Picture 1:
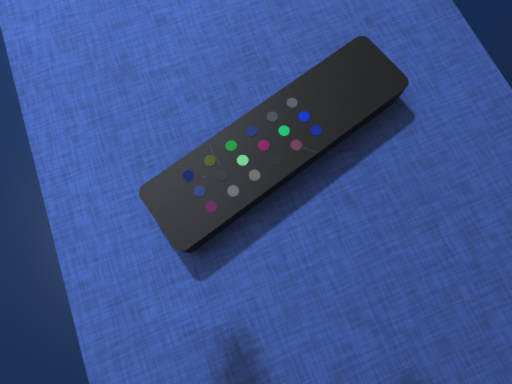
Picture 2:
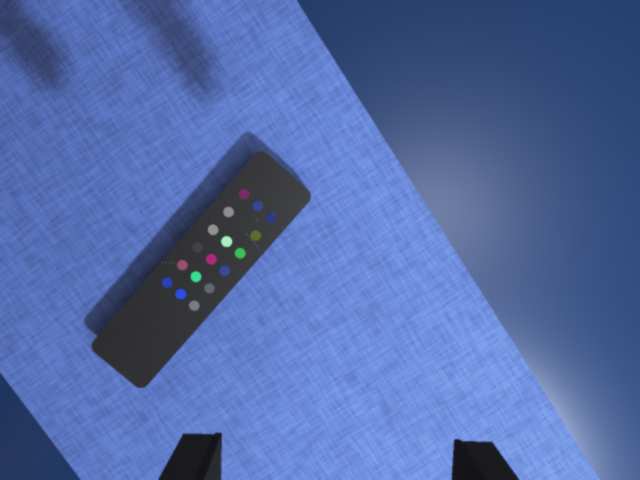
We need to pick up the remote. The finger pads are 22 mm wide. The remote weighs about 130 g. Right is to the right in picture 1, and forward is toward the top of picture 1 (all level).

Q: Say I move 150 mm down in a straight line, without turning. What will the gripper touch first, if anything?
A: Nothing
